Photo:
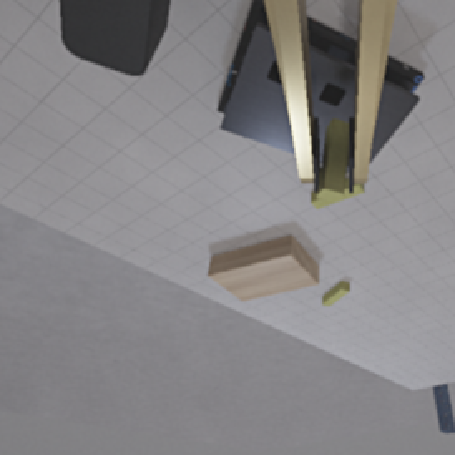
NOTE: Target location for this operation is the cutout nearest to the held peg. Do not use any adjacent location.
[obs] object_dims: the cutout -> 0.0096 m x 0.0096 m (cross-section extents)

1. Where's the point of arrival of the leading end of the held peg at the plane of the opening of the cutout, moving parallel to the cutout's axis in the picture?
x=338, y=105
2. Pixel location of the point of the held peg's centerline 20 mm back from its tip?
x=333, y=167
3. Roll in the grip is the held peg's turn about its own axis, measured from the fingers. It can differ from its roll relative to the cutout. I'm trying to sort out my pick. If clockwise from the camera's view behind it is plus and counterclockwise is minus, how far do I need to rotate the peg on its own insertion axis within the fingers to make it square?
-23°
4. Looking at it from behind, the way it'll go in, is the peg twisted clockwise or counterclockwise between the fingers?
clockwise
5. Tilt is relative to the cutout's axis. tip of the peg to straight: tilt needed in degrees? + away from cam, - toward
+14°
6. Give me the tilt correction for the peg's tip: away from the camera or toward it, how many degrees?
Away from the camera, 14°
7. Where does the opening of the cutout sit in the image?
x=332, y=95
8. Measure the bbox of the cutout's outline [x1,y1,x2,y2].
[317, 82, 347, 107]
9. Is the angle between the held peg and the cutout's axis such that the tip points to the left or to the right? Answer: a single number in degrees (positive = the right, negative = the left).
8
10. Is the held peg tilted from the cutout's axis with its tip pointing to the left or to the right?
Right
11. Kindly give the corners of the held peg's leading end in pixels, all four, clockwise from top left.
x=333, y=117, x=352, y=124, x=344, y=135, x=325, y=128
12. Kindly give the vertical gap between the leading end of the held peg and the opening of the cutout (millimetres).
14.2
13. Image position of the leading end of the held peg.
x=339, y=126
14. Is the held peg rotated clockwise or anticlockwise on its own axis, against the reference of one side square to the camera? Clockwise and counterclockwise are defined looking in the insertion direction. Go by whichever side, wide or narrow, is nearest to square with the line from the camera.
Clockwise
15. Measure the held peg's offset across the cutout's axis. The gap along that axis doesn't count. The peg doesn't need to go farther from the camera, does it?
No, it doesn't.
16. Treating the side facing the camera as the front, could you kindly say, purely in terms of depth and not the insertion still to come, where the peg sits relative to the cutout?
Behind it
